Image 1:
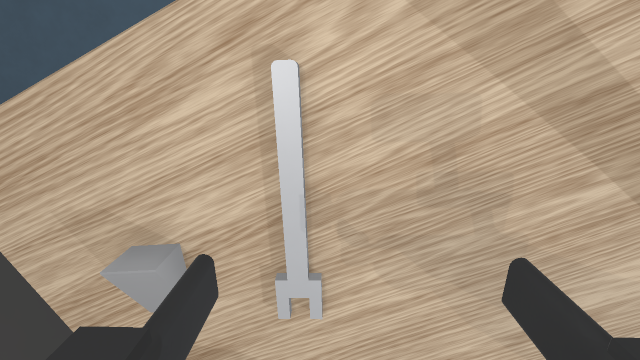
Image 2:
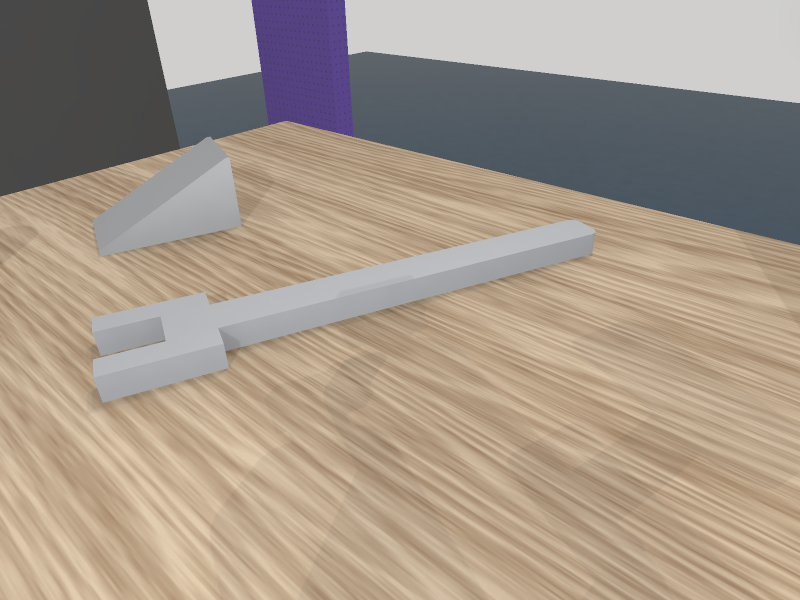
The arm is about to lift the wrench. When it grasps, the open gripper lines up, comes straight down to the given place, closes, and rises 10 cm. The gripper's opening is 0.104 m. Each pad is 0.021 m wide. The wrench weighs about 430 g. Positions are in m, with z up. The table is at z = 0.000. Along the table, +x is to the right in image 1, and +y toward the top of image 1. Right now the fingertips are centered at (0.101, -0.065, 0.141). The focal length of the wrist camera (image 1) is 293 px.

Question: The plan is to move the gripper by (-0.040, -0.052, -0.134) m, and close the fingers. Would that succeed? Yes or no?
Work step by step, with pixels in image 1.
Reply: Open fingertips: (235, 227) and (356, 228)
Their height above the table: 0.007 m
Way in: clear.
The fingers overlap it by 0.004 m from their tips.
Width at the pads: 0.018 m
Once gripped, the pads press on it head-on.
Weight: about 430 g
Center of mass: (294, 217), 0.010 m horizontally from the middle of where it's gripped
The pads can hold that.
Answer: Yes

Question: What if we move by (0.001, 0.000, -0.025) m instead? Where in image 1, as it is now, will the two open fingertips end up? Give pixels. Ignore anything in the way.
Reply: (239, 240) and (472, 242)

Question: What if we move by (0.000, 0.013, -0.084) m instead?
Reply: (264, 174) and (431, 175)

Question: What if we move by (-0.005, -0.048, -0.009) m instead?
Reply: (225, 351) and (457, 356)

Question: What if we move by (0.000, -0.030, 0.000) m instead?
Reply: (226, 337) and (487, 343)

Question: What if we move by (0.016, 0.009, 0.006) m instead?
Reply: (253, 266) and (566, 270)

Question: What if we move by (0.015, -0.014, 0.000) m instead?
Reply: (260, 307) and (535, 312)

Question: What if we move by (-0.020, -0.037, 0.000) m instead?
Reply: (180, 348) and (433, 354)

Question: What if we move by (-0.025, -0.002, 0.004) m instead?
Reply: (147, 283) and (435, 287)
